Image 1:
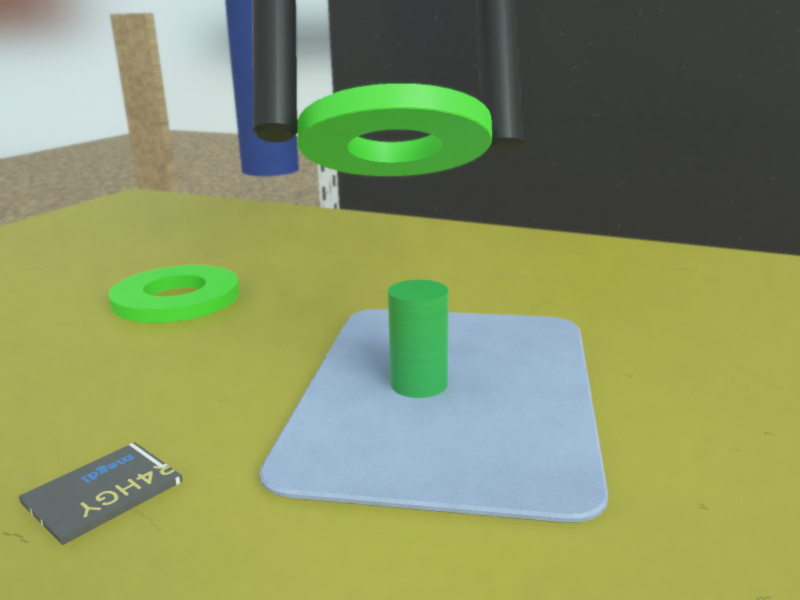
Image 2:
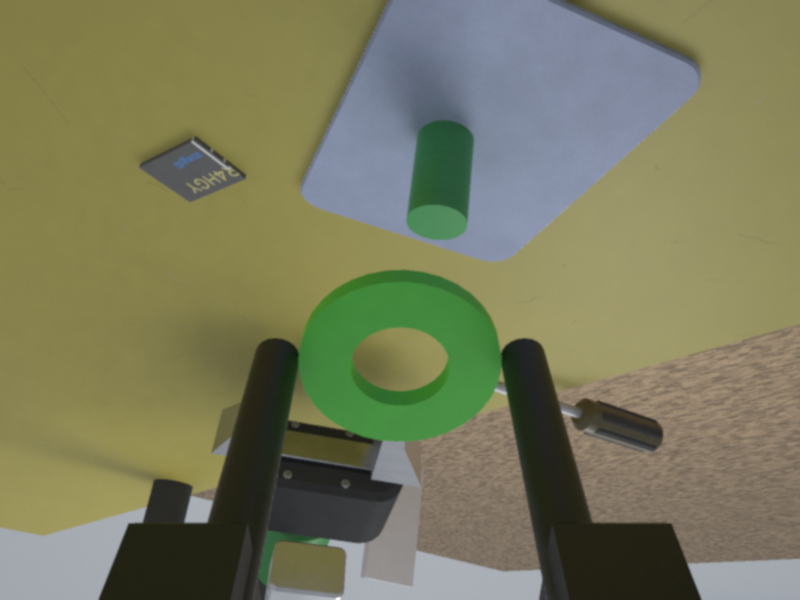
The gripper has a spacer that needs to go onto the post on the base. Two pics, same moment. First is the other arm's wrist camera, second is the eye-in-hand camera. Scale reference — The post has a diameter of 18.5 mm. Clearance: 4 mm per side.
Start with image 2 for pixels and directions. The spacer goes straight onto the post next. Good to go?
No. Tilt the spacer's rear end 5° left and 29° away from the camera, pivoting on its leading end. Shift the spacer 6.3 mm right. Then slide it straight on.
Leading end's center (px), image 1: [394, 146]
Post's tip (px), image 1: [418, 289]
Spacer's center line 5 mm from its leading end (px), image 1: [394, 129]
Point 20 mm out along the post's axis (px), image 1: [417, 226]
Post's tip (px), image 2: [436, 223]
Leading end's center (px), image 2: [400, 353]
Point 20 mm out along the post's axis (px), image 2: [430, 280]
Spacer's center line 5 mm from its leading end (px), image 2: [400, 365]
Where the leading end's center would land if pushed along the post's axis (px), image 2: [416, 222]
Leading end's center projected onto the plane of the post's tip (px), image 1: [398, 292]

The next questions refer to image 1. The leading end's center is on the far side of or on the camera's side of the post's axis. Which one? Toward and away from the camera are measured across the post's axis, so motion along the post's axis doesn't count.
Camera's side

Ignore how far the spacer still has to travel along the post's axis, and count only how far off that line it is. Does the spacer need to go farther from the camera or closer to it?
Farther from the camera, by 1.8 mm.

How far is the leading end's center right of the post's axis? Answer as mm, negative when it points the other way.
-6.0
